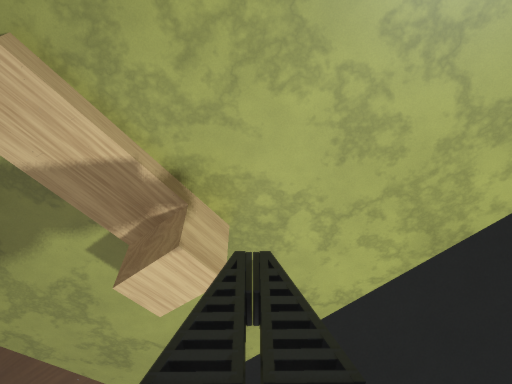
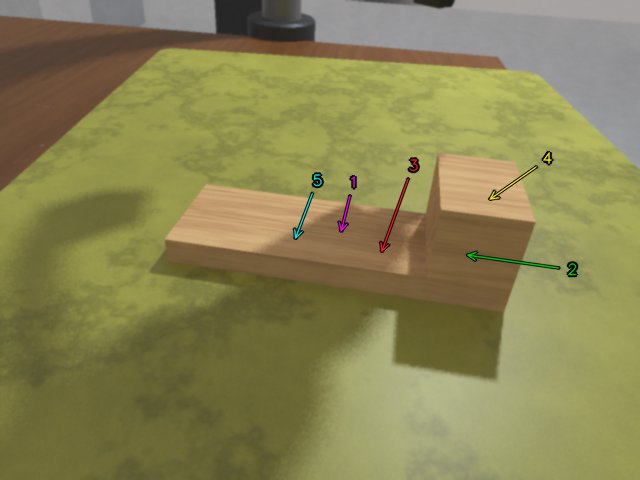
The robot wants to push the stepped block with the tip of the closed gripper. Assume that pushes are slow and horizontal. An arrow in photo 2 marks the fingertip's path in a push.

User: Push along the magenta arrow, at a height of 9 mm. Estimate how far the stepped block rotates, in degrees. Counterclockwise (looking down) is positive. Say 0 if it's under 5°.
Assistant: 23
